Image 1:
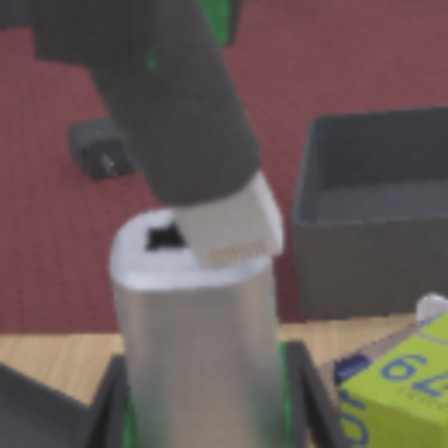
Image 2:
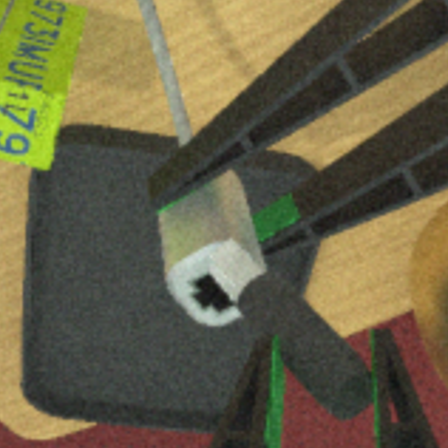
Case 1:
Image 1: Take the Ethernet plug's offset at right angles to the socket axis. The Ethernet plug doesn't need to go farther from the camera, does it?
Yes, it does.
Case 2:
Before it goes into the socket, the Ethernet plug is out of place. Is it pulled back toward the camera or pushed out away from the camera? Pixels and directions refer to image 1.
Pulled back
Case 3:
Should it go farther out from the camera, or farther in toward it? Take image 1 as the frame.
Farther out from the camera, 9 mm.
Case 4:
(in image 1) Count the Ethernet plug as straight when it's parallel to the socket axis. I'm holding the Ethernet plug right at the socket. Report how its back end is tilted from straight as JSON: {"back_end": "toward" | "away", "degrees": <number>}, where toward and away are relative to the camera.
{"back_end": "toward", "degrees": 16}
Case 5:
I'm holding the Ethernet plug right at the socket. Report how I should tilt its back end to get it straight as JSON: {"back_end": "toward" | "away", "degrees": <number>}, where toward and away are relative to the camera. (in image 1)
{"back_end": "away", "degrees": 16}
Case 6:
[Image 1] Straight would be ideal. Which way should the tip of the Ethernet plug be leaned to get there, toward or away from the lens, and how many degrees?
Toward the lens, 16°
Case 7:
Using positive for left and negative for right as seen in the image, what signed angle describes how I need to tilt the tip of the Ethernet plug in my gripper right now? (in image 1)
14°
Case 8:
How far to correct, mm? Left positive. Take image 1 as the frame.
8 mm
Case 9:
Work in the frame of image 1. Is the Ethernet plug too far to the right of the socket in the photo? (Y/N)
Y
